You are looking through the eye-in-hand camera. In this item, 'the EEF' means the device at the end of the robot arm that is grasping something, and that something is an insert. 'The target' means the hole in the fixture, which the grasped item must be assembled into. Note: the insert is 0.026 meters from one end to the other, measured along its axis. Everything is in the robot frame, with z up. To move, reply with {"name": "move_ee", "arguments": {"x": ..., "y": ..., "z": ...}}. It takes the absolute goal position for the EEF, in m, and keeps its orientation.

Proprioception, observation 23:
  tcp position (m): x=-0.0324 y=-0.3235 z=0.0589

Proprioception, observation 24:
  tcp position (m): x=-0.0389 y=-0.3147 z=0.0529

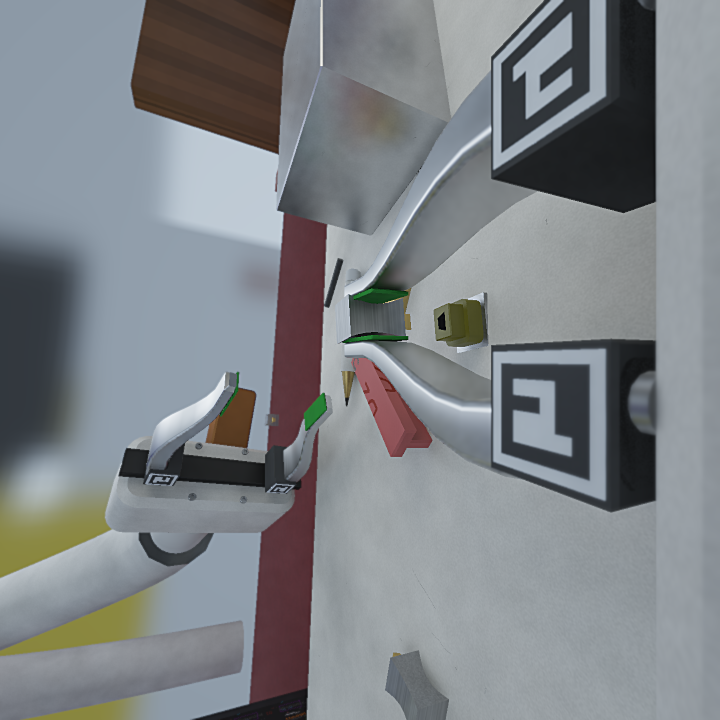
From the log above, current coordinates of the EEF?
x=-0.0389 y=-0.3147 z=0.0529
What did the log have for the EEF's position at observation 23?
x=-0.0324 y=-0.3235 z=0.0589
